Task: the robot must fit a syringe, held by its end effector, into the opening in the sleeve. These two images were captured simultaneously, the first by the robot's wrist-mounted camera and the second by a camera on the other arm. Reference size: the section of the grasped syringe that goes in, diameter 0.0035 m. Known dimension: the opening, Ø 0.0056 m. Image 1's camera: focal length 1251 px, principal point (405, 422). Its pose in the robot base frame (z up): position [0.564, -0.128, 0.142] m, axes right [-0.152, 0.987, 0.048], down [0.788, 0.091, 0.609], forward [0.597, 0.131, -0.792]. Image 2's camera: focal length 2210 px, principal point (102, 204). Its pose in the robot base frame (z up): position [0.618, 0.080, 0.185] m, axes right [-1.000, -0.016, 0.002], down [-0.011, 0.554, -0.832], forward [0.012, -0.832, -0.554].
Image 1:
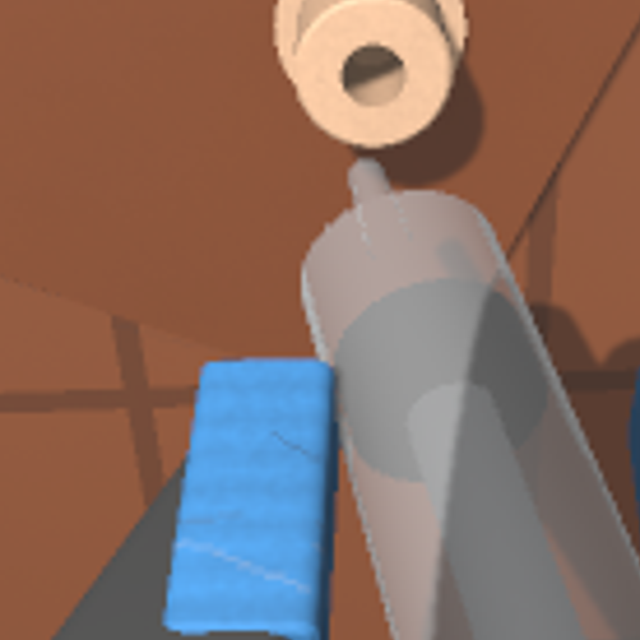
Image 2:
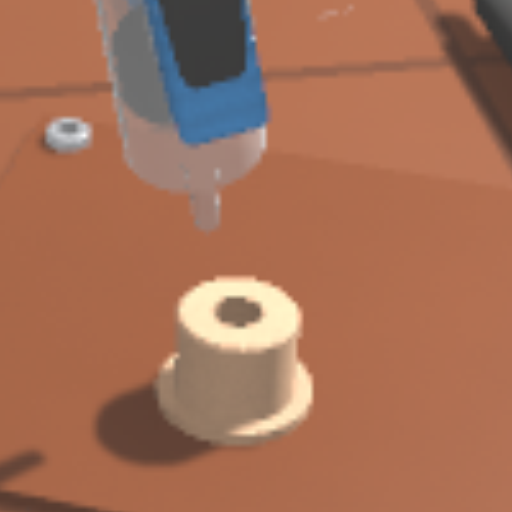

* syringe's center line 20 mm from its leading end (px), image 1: (424, 341)
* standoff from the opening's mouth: 11.7 mm
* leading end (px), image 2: (208, 222)
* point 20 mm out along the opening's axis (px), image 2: (244, 161)
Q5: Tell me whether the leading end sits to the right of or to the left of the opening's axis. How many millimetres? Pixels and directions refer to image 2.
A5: 3.6 mm left
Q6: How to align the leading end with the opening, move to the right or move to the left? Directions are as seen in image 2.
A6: right
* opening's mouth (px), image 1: (373, 76)
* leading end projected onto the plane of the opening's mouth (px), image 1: (362, 114)
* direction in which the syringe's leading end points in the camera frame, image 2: [0.14, 0.69, 0.71]
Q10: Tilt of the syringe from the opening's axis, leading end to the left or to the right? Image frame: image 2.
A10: right
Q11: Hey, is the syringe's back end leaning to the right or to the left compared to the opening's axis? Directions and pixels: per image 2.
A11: left
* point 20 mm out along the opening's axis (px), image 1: (381, 181)
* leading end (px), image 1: (365, 174)
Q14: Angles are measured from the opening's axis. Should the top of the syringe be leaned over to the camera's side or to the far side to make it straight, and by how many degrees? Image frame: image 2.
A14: To the far side, 12 degrees.
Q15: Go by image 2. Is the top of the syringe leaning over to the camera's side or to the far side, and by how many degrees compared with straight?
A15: To the camera's side, 12 degrees.
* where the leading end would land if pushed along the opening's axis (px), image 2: (205, 308)
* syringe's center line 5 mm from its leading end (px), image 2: (203, 190)
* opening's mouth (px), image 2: (237, 311)
